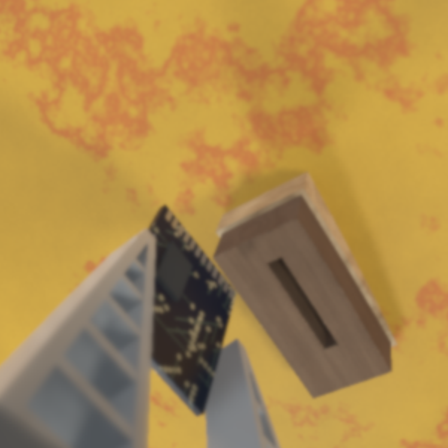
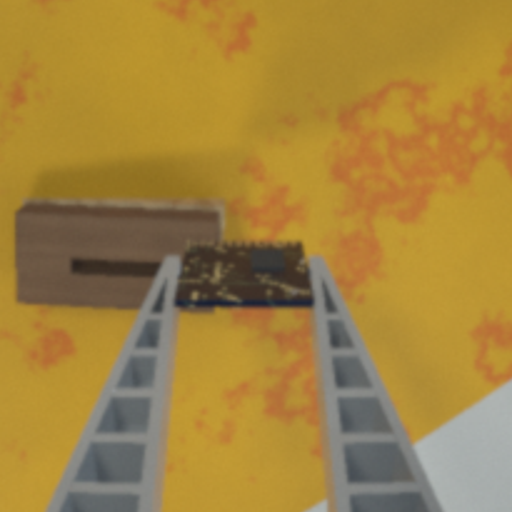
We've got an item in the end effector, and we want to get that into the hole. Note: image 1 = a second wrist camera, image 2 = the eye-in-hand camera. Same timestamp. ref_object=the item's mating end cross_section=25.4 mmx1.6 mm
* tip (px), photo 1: (199, 250)
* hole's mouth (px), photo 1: (304, 305)
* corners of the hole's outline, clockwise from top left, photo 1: (267, 264), (281, 257), (337, 344), (324, 349)
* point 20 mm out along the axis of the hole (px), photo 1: (294, 361)
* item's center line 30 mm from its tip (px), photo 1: (166, 335)
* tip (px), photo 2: (244, 244)
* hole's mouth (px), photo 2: (127, 269)
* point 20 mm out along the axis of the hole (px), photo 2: (115, 293)
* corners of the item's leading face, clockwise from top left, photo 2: (187, 241), (301, 241), (301, 248), (187, 247)
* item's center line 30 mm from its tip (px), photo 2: (244, 288)
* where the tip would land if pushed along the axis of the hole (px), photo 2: (244, 235)
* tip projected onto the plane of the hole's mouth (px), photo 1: (208, 231)
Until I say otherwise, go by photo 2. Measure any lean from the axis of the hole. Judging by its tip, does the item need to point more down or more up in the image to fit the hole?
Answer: down
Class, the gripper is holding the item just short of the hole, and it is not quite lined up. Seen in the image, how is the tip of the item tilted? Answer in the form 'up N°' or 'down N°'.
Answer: up 3°
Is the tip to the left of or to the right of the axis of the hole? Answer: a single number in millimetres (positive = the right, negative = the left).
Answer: 27.6
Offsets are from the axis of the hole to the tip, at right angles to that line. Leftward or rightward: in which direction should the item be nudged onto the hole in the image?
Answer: Leftward
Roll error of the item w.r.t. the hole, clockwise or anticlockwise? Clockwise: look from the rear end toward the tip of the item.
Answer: anticlockwise
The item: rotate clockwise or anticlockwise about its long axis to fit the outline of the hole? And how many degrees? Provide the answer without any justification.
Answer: clockwise, 3 deg
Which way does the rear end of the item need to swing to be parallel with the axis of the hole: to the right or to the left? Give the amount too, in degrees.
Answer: 0 deg
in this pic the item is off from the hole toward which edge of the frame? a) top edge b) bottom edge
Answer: a
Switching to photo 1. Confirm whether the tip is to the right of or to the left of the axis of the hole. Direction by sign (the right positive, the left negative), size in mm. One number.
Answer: -25.9
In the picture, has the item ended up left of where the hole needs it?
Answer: Yes
